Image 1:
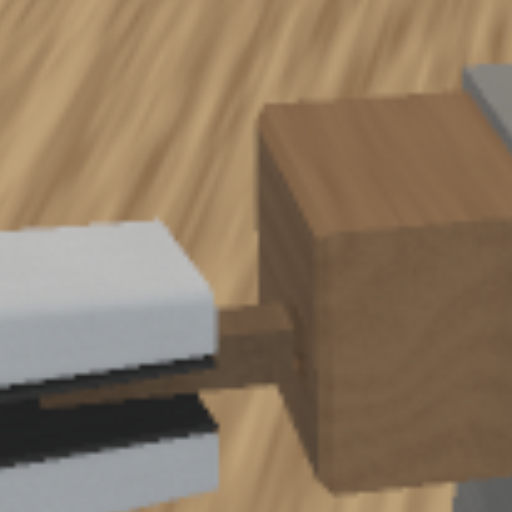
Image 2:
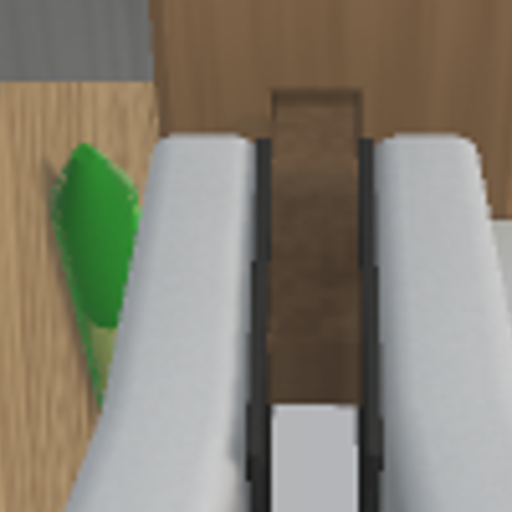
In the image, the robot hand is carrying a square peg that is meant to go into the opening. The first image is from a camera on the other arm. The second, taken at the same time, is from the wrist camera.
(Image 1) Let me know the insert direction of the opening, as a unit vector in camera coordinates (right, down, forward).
[0.95, -0.11, 0.30]

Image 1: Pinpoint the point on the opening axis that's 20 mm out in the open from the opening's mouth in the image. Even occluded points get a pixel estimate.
(135, 356)

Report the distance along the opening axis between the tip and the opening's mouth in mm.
1 mm

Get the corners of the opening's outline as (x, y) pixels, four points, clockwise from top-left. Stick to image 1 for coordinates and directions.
(290, 297), (304, 326), (304, 385), (291, 355)

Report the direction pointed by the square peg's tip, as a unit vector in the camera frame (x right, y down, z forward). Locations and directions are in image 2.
[0.01, -0.63, 0.78]

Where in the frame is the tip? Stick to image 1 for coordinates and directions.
(287, 342)

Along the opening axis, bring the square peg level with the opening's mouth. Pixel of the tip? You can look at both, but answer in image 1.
(297, 341)

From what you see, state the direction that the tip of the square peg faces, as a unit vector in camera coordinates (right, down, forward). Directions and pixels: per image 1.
[0.95, -0.11, 0.30]

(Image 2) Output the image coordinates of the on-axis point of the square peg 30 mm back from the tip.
(314, 366)

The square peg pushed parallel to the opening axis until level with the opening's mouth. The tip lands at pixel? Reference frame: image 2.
(315, 128)

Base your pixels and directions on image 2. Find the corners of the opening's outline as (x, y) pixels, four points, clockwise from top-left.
(272, 94), (358, 94), (357, 161), (273, 161)

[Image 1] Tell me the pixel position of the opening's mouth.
(297, 341)

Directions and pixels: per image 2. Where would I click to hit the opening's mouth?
(315, 128)

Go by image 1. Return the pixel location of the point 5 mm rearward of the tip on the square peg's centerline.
(247, 346)

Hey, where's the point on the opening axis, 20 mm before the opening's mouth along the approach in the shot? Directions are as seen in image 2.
(315, 270)

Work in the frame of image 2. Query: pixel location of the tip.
(315, 136)

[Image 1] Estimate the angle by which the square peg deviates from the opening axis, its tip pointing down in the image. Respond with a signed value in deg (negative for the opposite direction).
0

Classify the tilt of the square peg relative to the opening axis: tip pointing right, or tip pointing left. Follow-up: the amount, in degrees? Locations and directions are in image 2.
0°
